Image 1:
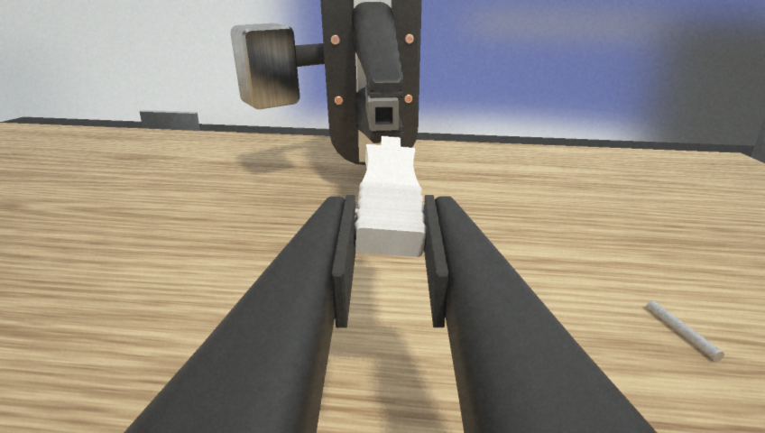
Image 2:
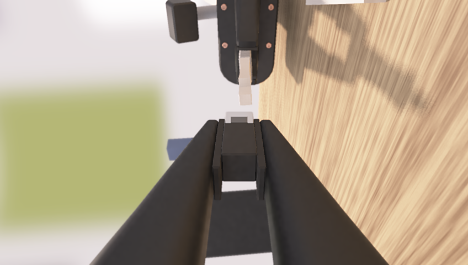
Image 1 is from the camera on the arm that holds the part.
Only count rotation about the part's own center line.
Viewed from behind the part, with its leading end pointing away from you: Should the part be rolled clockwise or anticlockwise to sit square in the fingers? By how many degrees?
anticlockwise, 5 degrees
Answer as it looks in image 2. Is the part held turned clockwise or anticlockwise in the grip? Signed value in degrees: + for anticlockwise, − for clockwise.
+5
